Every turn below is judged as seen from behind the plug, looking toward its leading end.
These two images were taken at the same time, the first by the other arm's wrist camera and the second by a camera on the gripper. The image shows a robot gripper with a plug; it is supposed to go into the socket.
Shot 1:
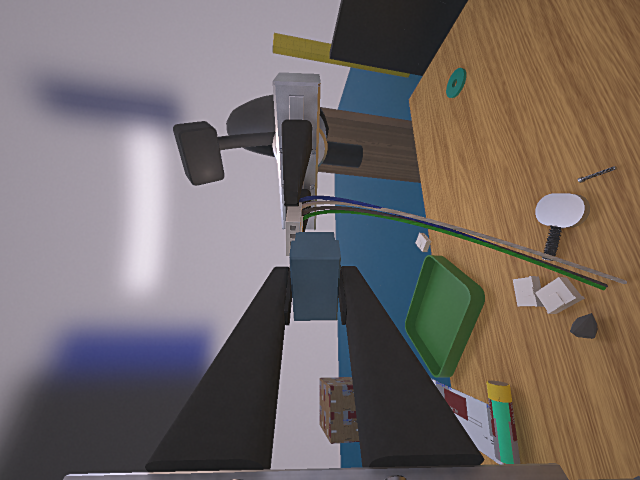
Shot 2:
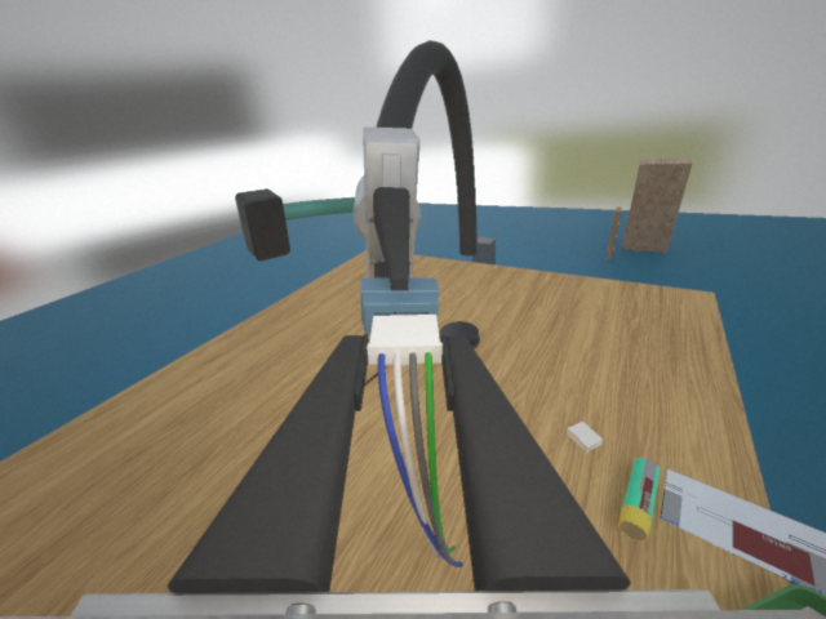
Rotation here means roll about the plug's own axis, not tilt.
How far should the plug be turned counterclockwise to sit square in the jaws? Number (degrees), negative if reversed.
-2
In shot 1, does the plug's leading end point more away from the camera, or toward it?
toward
